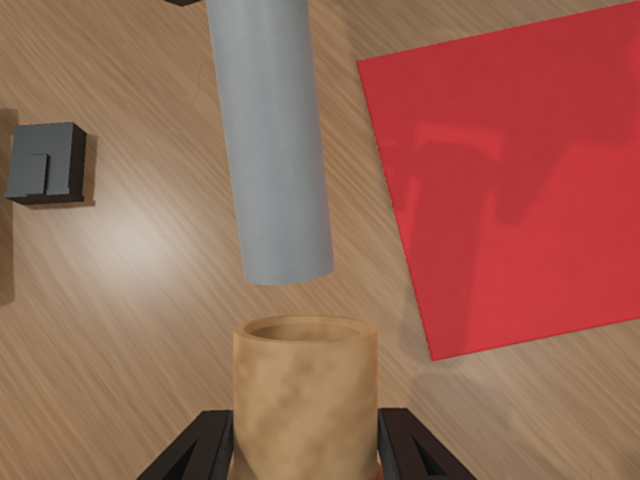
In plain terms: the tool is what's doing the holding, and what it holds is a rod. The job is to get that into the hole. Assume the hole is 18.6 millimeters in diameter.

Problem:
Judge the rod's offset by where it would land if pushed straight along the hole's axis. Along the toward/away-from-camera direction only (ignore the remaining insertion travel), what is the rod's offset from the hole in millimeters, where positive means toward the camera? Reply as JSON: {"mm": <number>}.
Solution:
{"mm": -9}

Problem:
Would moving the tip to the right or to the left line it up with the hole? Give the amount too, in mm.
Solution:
3 mm right

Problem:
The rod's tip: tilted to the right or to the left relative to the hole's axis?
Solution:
right

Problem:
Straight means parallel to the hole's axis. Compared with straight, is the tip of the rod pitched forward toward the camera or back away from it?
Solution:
The tip is pitched back away from the camera.

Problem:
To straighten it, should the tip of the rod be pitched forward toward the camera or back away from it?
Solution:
The tip should be pitched forward toward the camera.
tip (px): (289, 271)
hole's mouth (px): (305, 326)
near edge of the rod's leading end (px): (290, 283)
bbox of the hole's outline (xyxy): [250, 317, 360, 339]
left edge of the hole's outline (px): (250, 327)
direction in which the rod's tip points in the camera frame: [0.10, 0.98, 0.19]
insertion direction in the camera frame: [0.00, 1.00, 0.00]
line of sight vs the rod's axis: 75.5°
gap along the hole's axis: 9 mm
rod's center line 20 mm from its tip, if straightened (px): (289, 165)
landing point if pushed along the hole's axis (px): (290, 317)
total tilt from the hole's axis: 12.3°
